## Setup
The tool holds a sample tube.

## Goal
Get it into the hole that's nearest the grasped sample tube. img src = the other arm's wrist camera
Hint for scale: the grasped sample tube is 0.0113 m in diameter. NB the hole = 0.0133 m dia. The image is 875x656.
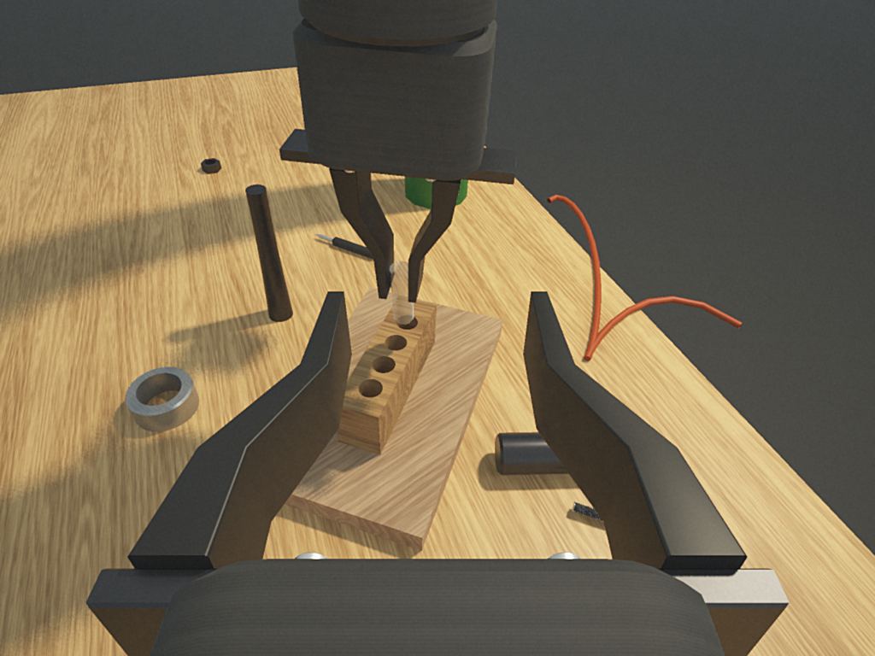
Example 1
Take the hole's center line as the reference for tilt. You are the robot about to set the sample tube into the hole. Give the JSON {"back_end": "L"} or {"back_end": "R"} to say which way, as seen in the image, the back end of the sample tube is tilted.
{"back_end": "L"}
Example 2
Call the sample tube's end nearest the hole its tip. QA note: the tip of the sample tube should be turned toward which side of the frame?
Left
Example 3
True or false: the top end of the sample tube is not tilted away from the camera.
True
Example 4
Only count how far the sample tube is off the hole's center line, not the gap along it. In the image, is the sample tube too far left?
No
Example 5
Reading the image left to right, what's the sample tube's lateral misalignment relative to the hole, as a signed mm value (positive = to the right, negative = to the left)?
+4.8 mm
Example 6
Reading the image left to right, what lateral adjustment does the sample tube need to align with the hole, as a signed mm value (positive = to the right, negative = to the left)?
-4.8 mm
